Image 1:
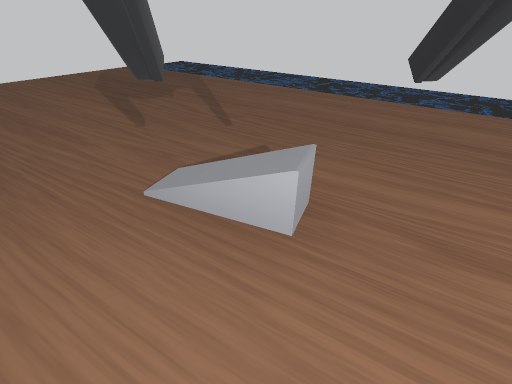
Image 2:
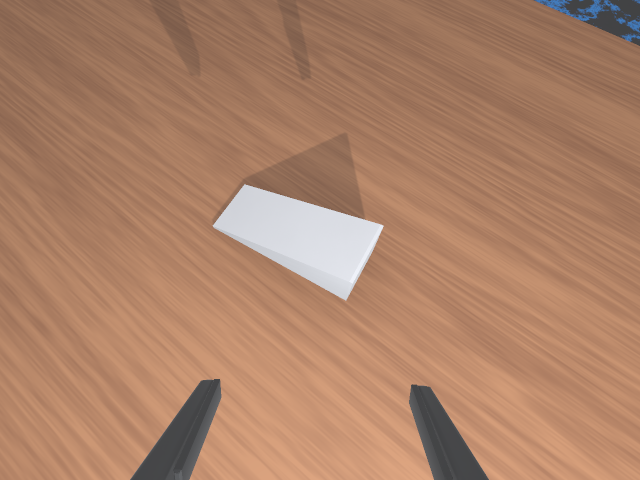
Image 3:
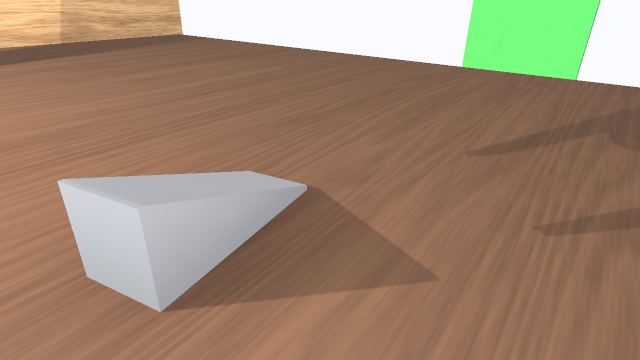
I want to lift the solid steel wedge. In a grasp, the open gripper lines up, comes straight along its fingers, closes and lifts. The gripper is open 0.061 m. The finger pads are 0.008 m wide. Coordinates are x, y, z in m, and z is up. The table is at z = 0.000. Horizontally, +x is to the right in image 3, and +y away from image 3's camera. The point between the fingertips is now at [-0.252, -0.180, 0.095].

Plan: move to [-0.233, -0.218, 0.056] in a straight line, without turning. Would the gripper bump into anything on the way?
No.
